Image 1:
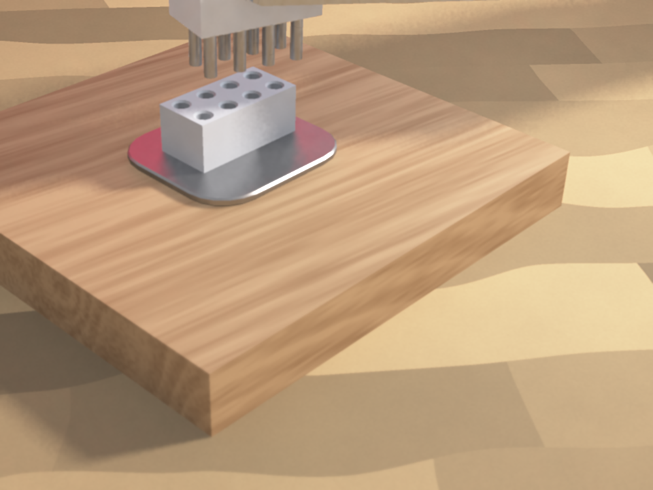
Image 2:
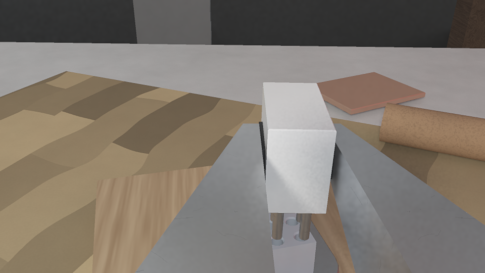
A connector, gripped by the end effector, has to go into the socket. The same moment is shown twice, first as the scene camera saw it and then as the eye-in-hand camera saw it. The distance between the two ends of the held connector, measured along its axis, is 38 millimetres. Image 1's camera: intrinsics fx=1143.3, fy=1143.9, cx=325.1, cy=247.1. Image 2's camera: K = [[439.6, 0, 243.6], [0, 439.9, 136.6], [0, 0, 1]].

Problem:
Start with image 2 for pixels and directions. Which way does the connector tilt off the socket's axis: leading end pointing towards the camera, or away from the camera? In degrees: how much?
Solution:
away, 0.9°
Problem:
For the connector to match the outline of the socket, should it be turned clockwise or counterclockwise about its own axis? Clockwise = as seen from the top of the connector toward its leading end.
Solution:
counterclockwise
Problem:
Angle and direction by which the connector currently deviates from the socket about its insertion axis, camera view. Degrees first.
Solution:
15.0° clockwise
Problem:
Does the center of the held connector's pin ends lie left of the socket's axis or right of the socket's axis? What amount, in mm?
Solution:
right, 3.3 mm
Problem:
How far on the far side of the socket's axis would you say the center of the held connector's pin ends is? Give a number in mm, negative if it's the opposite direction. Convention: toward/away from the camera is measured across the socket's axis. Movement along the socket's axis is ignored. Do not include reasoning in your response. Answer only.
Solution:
-6.1
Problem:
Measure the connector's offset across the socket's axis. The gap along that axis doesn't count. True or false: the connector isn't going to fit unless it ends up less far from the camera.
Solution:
False
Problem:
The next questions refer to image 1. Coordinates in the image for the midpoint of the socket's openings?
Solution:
(229, 94)
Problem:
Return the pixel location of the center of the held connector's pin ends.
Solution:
(246, 61)
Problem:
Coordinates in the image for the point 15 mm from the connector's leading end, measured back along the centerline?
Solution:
(246, 3)
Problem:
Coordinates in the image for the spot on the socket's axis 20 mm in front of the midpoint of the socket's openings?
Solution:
(227, 18)
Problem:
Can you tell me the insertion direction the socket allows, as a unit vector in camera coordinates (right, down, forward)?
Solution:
[-0.03, 0.83, 0.55]
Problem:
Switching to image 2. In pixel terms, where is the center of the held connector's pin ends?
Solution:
(286, 211)
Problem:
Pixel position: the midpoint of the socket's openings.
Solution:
(276, 215)
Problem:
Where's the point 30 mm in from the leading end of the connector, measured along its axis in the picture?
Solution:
(293, 127)
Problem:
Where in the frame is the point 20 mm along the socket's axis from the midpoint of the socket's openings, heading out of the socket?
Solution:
(279, 165)
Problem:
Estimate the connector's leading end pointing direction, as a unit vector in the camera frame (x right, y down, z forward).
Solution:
[-0.02, 0.88, 0.47]
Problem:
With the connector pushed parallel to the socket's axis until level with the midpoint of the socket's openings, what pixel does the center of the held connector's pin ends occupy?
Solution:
(285, 227)
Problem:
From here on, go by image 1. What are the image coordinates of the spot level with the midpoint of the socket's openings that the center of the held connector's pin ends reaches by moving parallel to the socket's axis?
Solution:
(246, 85)
